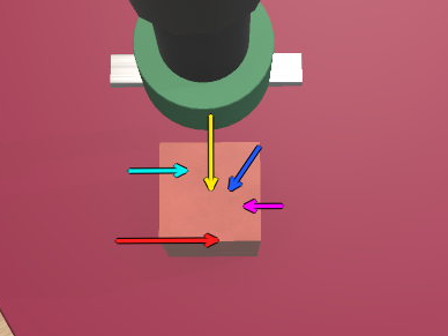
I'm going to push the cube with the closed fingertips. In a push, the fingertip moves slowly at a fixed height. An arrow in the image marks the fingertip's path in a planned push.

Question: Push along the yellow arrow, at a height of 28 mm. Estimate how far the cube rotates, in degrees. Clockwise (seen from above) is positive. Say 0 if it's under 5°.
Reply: 0
